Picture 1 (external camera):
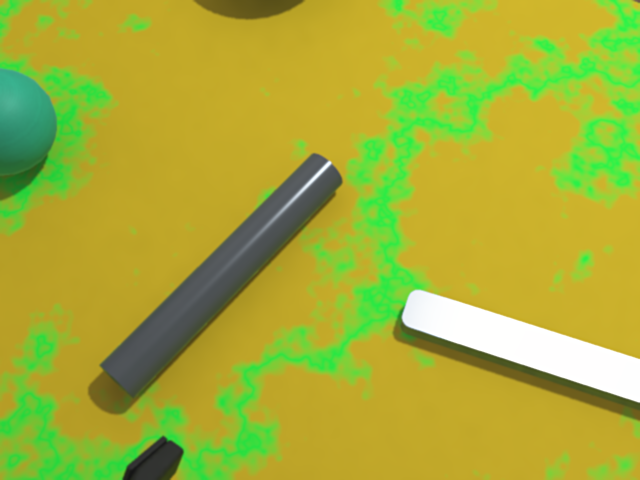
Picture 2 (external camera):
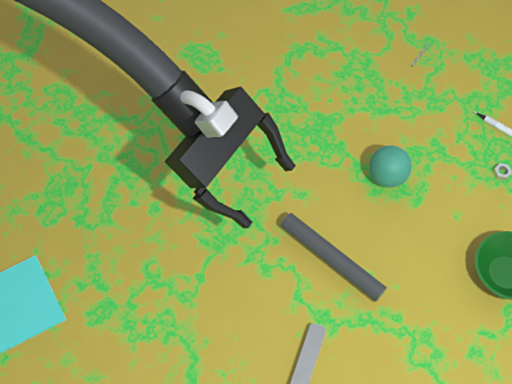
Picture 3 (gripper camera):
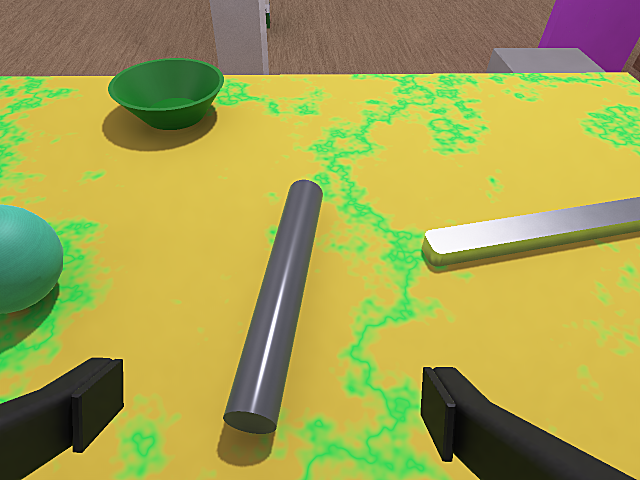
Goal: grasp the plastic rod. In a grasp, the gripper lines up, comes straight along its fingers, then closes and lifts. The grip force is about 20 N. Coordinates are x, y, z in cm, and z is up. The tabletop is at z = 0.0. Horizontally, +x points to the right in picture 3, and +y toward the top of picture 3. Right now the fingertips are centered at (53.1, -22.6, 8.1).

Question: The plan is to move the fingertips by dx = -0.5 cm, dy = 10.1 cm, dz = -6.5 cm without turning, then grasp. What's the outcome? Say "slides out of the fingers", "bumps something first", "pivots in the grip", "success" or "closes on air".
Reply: success

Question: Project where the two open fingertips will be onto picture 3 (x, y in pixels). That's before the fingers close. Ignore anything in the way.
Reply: (209, 260) and (358, 264)

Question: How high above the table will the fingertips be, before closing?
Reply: 1.6 cm

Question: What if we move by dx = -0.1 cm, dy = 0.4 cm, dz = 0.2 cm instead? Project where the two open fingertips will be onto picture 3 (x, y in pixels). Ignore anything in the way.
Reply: (121, 363) and (415, 371)

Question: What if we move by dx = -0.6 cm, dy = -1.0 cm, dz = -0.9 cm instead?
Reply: (98, 434) and (397, 441)

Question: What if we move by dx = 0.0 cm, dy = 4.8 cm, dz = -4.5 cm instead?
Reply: (191, 323) and (381, 328)

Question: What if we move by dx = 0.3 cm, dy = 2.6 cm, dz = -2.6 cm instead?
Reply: (177, 345) and (402, 352)

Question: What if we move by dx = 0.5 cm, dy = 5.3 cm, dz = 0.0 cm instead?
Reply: (186, 241) and (412, 248)

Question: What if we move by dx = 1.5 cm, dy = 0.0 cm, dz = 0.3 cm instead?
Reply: (178, 378) and (480, 386)
